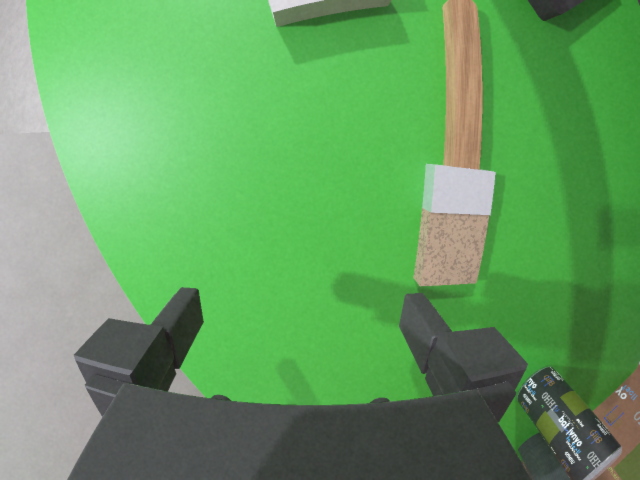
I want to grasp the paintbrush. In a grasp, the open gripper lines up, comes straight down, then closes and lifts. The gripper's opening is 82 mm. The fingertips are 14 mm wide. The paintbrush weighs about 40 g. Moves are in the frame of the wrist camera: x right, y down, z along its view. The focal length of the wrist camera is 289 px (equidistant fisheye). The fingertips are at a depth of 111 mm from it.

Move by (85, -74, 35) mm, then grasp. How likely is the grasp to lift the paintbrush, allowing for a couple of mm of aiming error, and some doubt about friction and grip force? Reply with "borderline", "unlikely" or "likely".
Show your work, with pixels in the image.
Open fingertips: (389, 150) and (510, 167)
Their height above the table: 7 mm
Way in: clear.
The fingers overlap it by 6 mm from their tips.
Width at the pads: 40 mm
Once gripped, the pads press on it head-on.
Weight: about 40 g
Center of mass: (461, 163), 0 mm horizontally from the middle of where it's gripped
The pads can hold that.
Answer: likely
